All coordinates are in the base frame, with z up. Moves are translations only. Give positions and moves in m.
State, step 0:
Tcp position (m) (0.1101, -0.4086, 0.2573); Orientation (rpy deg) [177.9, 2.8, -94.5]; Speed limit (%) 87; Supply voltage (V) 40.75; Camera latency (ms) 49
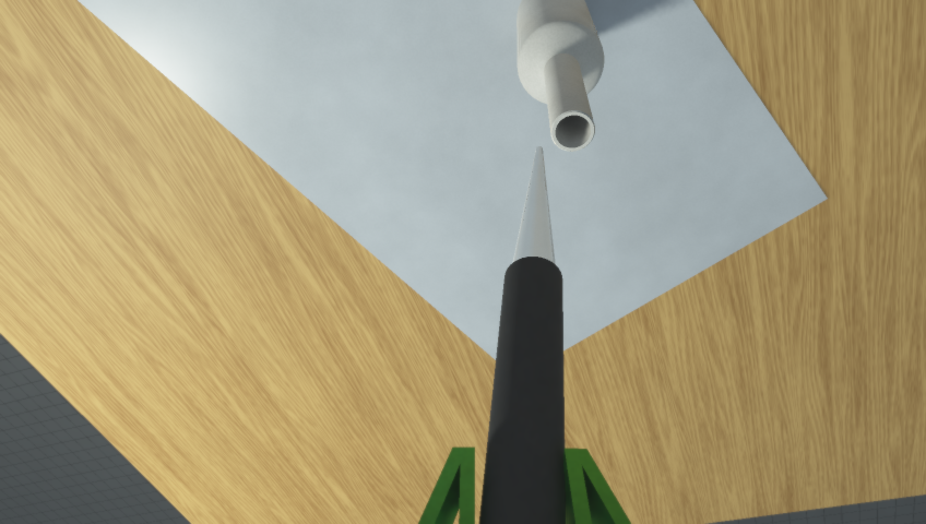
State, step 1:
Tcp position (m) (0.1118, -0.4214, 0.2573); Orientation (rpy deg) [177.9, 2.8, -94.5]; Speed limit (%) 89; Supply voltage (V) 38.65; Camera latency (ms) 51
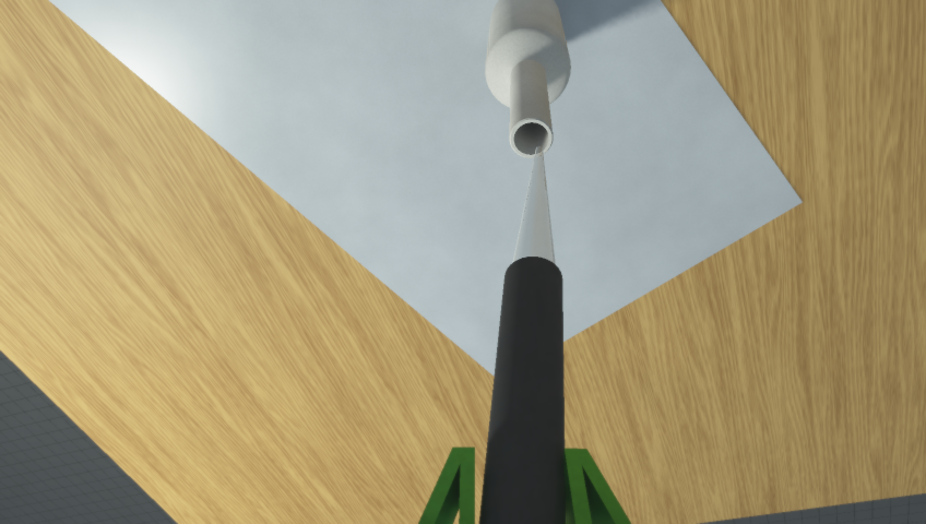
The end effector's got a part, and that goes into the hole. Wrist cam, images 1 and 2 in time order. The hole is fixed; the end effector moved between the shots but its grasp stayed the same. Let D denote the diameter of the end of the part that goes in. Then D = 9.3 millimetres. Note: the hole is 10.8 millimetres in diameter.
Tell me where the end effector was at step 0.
(0.1101, -0.4086, 0.2573)
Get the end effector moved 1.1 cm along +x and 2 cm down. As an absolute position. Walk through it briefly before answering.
Now at (0.1118, -0.4214, 0.2573)
Move by (0.0110, 0.0000, -0.0200)
x: 0.1118 + 0.0110 = 0.1228
y: -0.4214 + 0.0000 = -0.4214
z: 0.2573 - 0.0200 = 0.2373
Final answer: (0.1228, -0.4214, 0.2373)
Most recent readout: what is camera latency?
51 ms
